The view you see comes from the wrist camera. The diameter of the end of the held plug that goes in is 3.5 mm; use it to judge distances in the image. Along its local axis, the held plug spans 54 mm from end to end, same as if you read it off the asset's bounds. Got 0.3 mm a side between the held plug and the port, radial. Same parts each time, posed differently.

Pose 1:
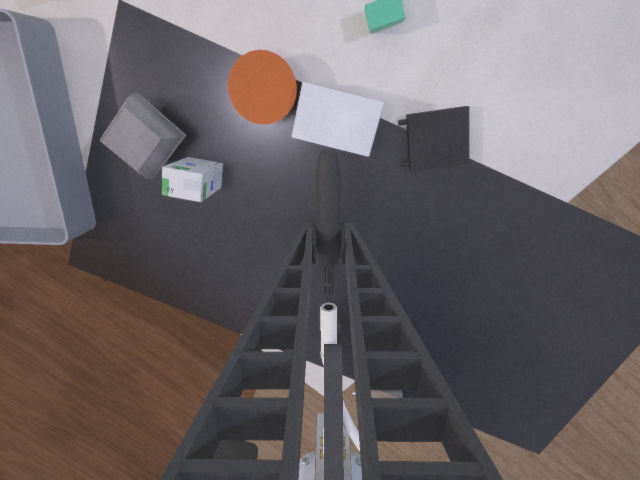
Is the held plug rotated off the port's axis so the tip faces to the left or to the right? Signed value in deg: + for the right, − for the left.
0
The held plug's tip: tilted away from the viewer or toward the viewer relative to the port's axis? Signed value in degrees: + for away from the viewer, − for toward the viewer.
3
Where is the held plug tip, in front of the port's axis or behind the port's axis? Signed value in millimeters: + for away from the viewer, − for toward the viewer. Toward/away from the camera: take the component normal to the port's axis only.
-7.1
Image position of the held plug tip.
(329, 292)
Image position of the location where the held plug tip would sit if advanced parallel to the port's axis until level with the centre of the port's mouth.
(329, 317)

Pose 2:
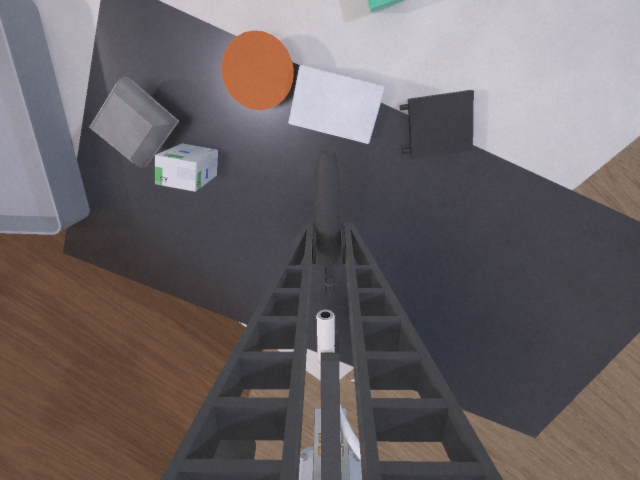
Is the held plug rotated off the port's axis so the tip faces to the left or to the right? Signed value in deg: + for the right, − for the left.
1
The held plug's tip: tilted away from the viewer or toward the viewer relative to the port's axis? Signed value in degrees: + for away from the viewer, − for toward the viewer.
-1
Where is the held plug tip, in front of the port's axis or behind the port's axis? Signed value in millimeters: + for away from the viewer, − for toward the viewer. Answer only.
-0.1
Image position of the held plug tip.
(330, 293)
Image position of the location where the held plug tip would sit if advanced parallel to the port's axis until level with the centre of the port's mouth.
(330, 315)

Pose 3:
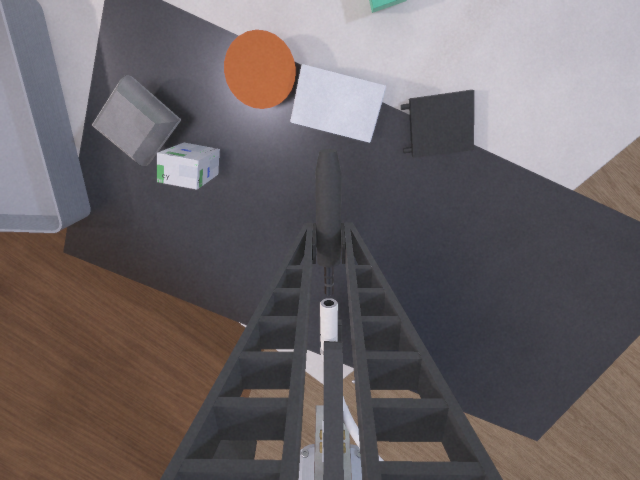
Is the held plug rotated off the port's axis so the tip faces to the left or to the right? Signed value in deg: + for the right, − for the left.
0
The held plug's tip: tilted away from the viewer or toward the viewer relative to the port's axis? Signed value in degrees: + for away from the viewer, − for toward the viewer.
-1
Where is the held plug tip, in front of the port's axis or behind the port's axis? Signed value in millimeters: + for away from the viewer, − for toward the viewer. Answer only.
-2.5
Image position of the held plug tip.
(329, 293)
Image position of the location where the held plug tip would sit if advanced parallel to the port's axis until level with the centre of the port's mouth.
(329, 306)

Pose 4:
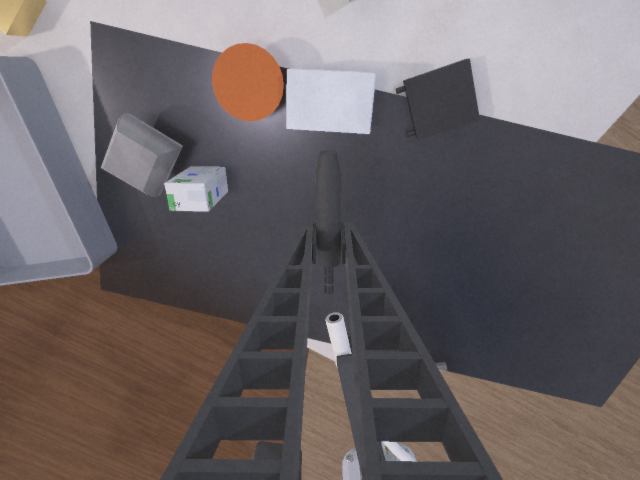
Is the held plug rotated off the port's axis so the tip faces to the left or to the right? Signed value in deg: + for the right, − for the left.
-11
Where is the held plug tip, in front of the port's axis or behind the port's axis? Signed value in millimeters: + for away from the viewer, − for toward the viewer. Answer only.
2.7
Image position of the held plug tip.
(329, 292)
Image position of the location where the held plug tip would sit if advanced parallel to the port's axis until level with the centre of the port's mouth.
(334, 313)

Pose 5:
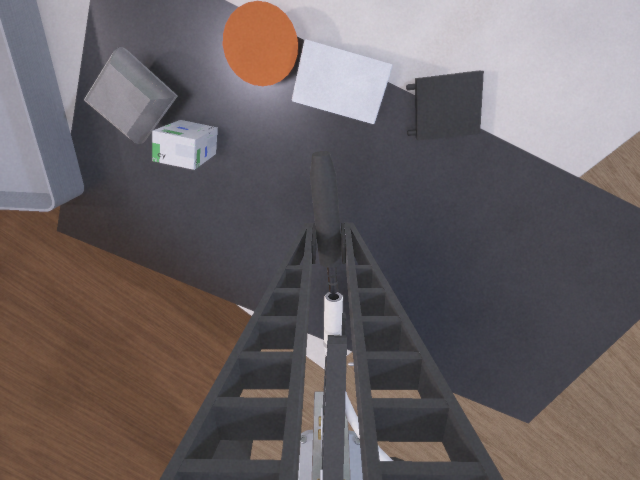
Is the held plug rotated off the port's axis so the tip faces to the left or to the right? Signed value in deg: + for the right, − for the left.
6
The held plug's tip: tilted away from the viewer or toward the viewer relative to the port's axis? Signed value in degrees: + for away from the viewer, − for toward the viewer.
0
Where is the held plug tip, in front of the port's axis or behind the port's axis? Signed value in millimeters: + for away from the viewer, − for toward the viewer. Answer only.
2.7
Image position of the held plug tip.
(333, 291)
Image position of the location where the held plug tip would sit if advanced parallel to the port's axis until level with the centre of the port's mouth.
(333, 292)

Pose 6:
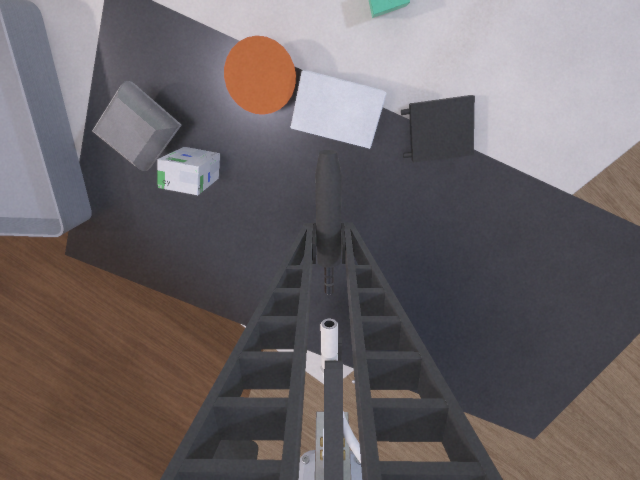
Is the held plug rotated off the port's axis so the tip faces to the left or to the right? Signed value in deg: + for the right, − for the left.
0
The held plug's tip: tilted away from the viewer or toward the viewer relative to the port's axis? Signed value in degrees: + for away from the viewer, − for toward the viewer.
0
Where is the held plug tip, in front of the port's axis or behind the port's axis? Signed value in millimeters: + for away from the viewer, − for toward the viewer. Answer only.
0.0
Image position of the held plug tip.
(329, 292)
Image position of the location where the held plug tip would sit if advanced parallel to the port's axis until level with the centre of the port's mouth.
(329, 323)

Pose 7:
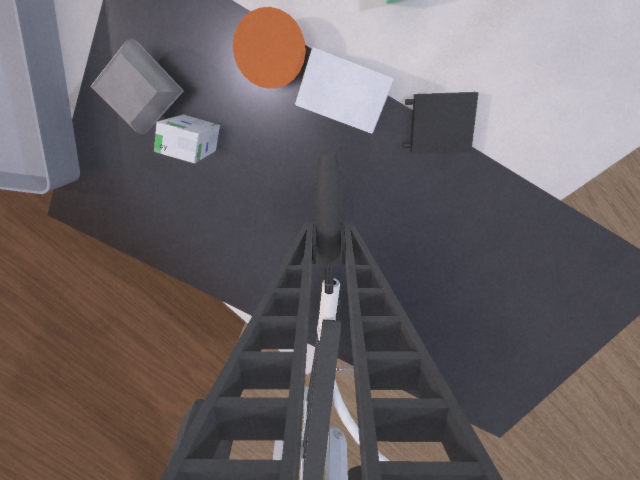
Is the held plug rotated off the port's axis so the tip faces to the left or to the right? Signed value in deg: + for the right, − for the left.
6
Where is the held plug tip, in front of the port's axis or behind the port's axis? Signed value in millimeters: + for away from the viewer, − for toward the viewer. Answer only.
-7.9
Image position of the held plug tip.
(329, 292)
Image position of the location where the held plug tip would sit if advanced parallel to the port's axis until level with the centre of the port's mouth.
(328, 293)

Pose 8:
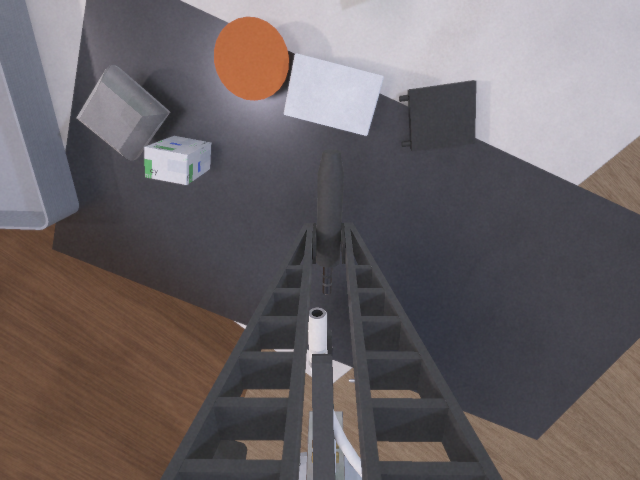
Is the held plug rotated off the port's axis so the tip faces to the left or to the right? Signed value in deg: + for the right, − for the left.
-2
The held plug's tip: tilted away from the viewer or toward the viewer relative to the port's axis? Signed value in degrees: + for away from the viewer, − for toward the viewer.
-1
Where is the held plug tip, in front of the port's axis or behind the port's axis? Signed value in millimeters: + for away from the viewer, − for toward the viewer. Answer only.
9.7
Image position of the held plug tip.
(326, 293)
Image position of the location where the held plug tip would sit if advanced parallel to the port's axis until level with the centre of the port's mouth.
(326, 296)
